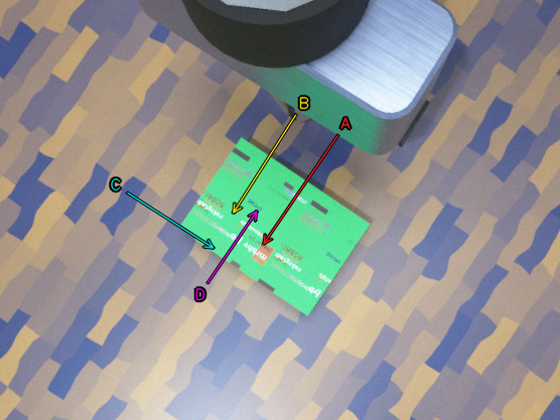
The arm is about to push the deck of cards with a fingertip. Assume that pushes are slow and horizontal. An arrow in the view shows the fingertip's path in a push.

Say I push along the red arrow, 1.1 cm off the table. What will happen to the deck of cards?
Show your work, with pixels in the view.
The push goes from [337, 135] to [263, 243].
In the view, it goes mostly down.
The center of mass is at [275, 228].
The push's line passes through the center of mass.
Pushing down, through the center of mass, slides it with almost no turn.
Answer: It slides along with almost no turn.
